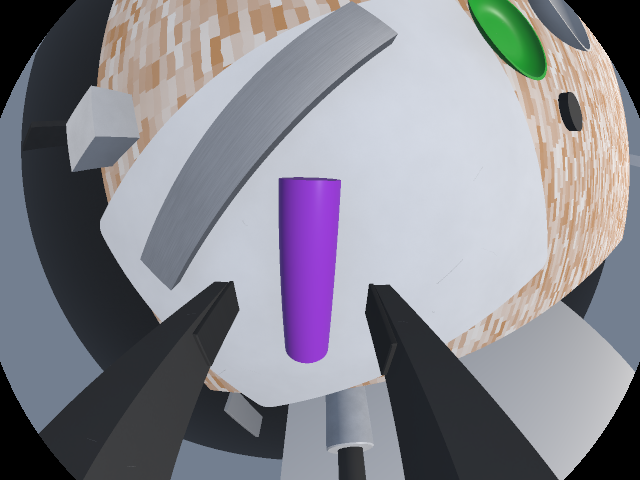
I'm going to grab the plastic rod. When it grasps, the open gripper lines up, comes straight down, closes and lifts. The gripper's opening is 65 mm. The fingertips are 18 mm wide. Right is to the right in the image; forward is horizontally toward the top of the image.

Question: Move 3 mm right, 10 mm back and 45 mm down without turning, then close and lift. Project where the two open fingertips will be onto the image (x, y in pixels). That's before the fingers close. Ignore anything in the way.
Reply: (264, 273) and (357, 274)

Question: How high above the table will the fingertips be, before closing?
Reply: 5 mm

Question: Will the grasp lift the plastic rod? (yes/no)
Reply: yes
